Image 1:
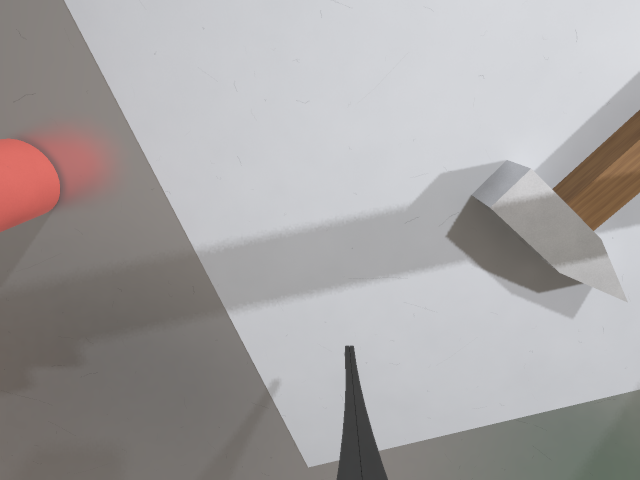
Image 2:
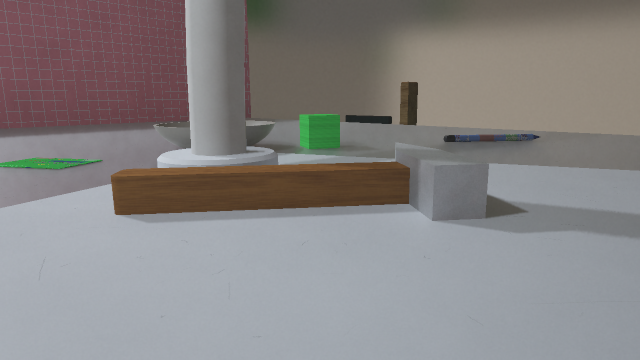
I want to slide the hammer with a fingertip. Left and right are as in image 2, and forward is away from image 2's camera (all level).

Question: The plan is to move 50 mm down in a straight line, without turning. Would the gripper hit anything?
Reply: No.
